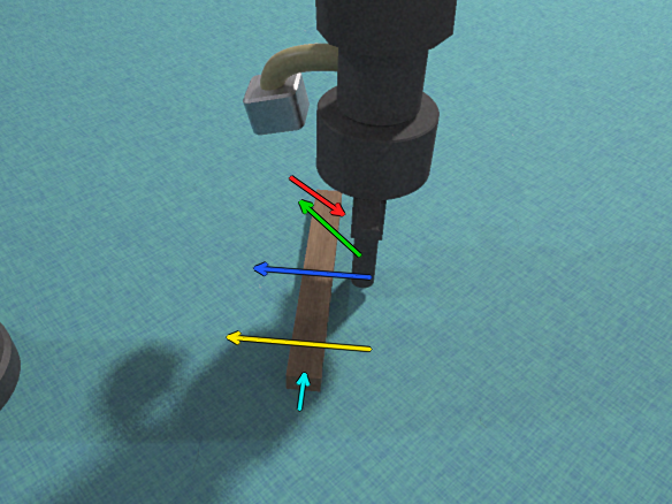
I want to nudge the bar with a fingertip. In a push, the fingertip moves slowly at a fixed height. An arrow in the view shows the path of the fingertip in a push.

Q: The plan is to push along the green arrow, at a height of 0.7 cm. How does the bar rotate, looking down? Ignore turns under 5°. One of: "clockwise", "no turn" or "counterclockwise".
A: counterclockwise
